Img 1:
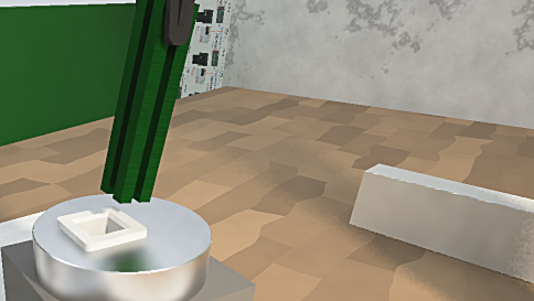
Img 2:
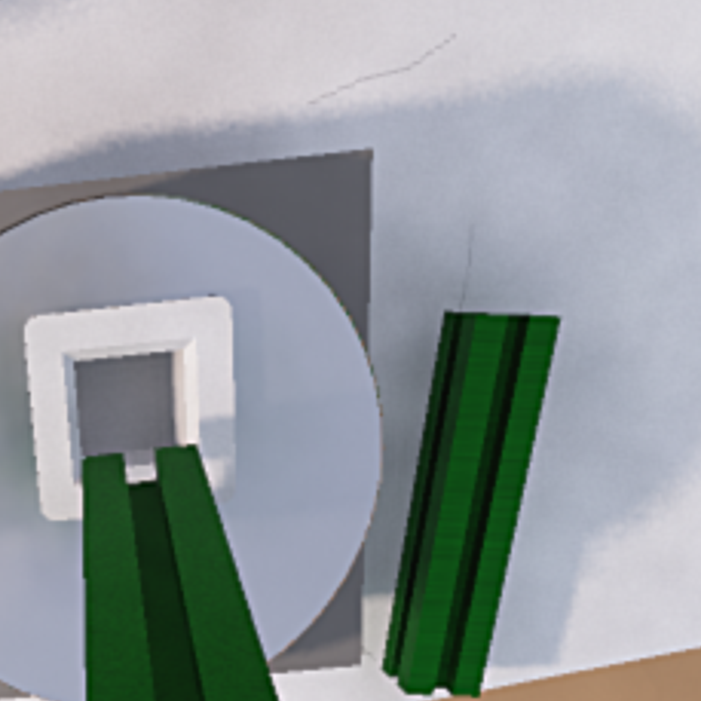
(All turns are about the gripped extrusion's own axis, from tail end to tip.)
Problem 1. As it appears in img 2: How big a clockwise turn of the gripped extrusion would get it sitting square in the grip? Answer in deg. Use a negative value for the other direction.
8
